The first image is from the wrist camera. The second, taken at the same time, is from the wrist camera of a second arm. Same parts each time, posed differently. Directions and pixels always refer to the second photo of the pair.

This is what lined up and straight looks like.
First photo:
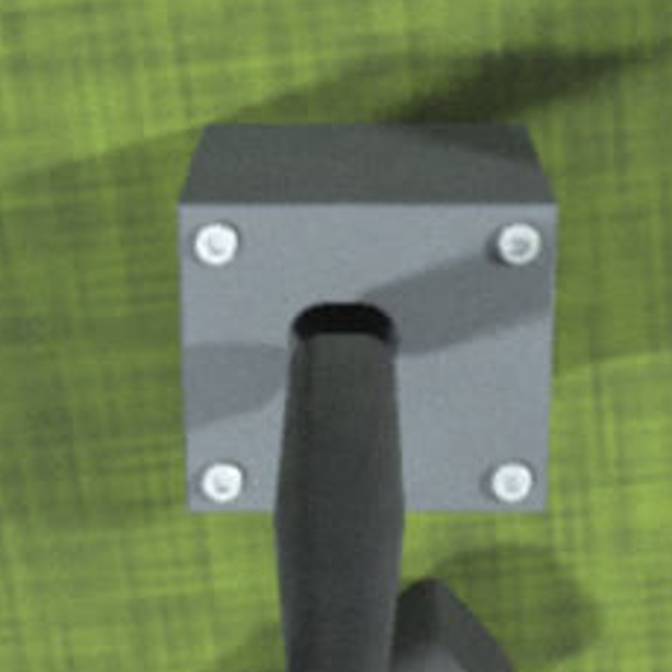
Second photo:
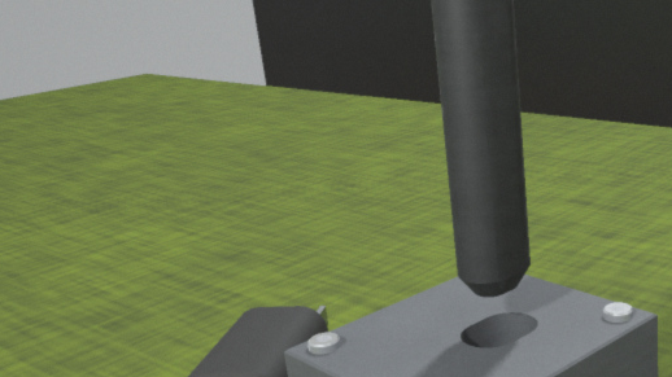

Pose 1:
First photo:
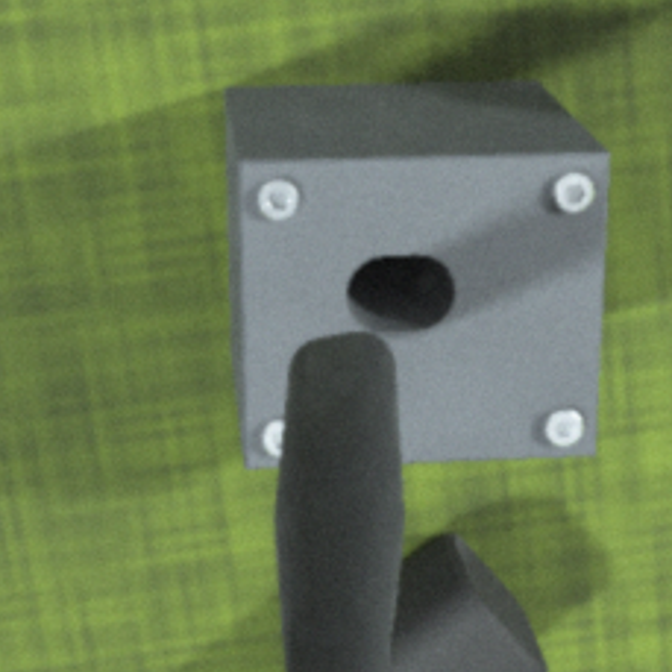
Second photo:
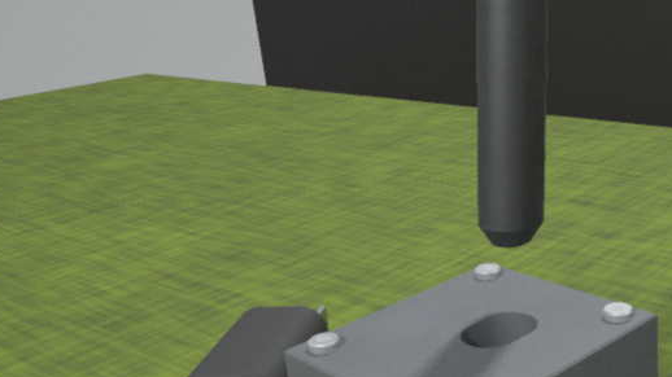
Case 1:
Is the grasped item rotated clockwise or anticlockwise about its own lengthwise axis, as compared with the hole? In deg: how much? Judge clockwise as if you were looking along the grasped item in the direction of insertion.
Anticlockwise, 11°
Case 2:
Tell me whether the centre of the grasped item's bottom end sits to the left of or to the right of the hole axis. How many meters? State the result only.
Right, 0.0036 m
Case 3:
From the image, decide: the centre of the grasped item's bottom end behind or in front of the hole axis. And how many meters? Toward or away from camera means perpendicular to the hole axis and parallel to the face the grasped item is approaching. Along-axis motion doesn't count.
Behind, 0.0107 m
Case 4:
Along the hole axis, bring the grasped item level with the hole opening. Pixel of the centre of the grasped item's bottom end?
(515, 305)
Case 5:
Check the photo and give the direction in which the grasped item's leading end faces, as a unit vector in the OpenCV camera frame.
[-0.02, 0.96, 0.28]

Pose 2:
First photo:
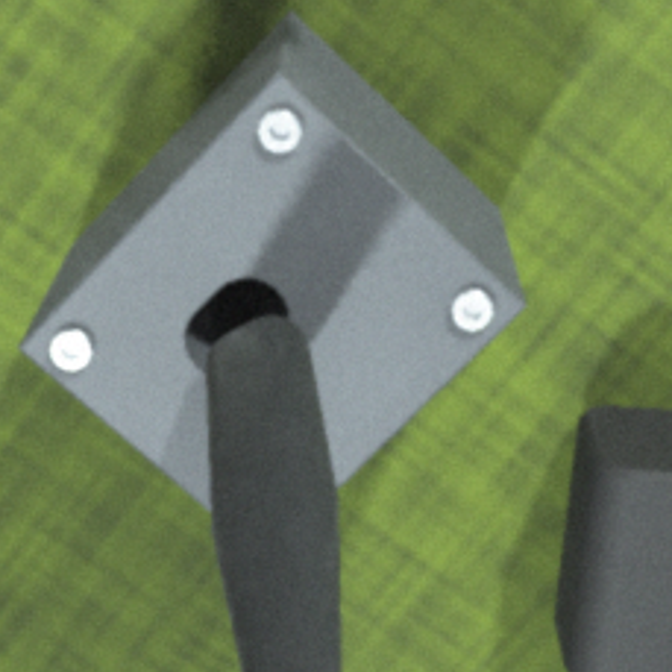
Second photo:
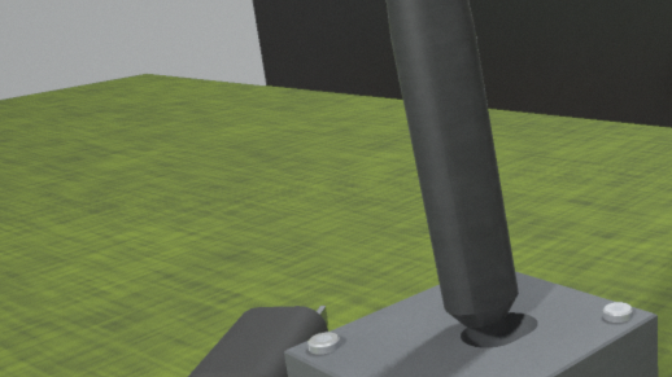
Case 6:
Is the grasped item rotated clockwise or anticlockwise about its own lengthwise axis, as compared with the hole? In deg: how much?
Clockwise, 18°
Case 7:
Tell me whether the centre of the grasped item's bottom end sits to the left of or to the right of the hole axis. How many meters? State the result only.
Left, 0.0026 m
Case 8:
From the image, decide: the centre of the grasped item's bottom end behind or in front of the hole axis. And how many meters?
Behind, 0.0029 m
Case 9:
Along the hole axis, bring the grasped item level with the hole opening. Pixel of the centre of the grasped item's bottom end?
(485, 324)
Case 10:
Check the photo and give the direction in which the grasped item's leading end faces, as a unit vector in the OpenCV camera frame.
[0.14, 0.93, 0.33]
